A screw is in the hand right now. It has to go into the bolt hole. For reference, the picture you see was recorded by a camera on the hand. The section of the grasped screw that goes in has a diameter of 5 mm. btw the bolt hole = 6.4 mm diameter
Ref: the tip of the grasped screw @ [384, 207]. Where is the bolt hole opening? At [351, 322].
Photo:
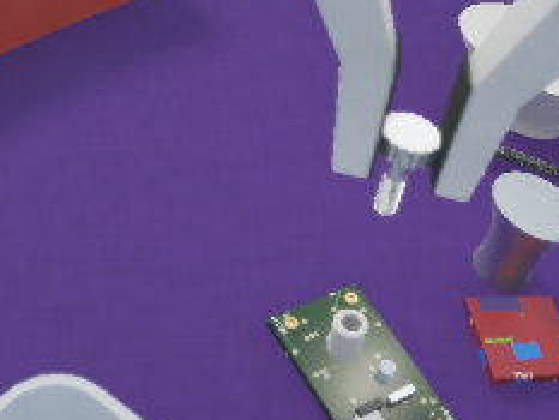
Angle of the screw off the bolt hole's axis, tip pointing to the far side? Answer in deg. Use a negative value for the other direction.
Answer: 1

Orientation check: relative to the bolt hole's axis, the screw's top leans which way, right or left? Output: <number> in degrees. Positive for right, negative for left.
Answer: 2
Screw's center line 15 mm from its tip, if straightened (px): [399, 158]
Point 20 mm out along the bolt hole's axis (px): [364, 280]

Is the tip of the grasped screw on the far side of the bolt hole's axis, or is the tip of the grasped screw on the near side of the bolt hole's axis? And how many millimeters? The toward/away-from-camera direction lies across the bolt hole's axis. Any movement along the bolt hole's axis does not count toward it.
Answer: Near side, 6.3 mm

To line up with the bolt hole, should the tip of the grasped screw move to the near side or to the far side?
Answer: Far side
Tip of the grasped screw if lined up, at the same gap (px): [393, 191]
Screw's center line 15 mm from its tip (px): [401, 160]
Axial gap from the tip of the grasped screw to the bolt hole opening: 53.7 mm
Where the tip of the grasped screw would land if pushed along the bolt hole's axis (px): [343, 338]
